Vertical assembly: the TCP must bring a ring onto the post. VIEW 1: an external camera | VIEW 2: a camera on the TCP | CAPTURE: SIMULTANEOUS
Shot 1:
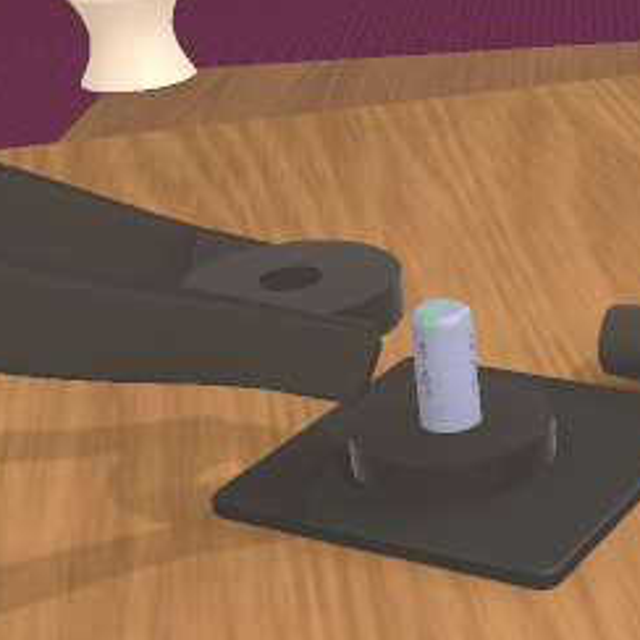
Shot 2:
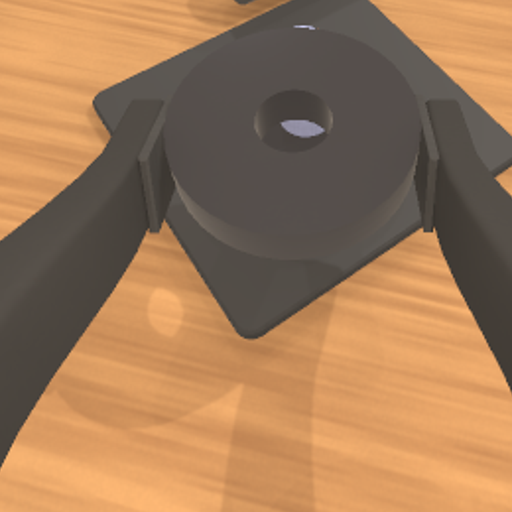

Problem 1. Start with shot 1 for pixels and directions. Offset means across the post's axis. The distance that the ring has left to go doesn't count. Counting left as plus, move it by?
-26.0 mm
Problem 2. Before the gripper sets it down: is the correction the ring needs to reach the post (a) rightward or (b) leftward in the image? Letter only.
a
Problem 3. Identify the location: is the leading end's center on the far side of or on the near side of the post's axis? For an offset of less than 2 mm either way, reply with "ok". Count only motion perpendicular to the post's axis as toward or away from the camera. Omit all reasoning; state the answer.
near side
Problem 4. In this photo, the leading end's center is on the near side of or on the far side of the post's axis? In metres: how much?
near side, 0.0084 m
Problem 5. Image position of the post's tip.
[439, 308]
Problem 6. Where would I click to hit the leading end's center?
[296, 320]
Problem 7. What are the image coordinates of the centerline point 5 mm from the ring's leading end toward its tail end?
[292, 294]
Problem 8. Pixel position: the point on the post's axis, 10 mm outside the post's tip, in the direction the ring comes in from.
[434, 257]
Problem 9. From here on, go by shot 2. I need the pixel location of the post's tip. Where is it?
[302, 42]
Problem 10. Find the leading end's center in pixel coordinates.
[295, 149]
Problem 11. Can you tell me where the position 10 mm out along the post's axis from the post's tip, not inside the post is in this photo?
[300, 4]
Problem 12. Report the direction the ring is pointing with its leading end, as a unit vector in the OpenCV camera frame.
[-0.02, 0.59, 0.80]
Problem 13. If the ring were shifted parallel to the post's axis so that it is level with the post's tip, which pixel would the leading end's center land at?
[297, 163]
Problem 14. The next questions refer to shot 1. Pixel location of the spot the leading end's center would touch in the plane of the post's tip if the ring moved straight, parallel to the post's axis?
[299, 341]
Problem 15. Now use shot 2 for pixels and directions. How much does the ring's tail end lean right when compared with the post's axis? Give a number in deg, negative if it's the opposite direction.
0
